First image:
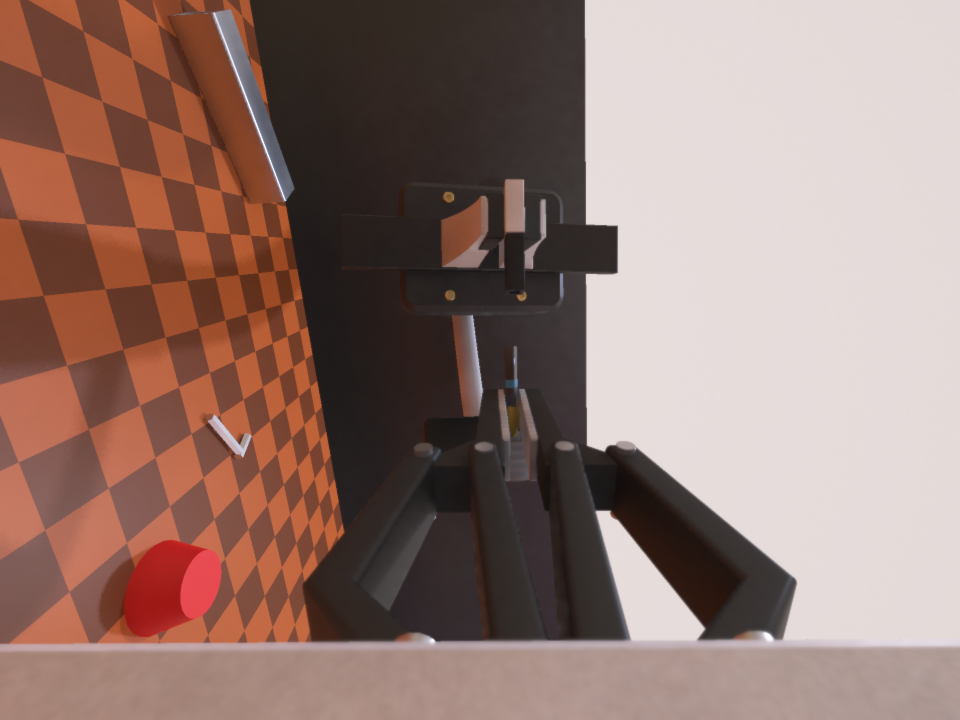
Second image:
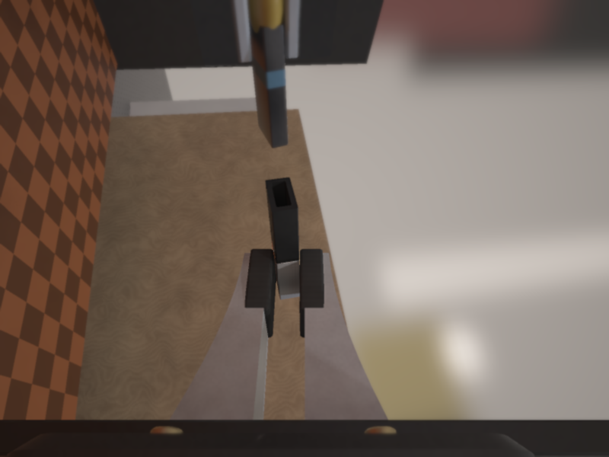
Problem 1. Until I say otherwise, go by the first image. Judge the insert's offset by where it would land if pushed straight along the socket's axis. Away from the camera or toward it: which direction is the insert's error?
Away from the camera.

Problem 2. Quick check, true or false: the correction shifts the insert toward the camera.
True

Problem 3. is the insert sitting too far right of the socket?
no
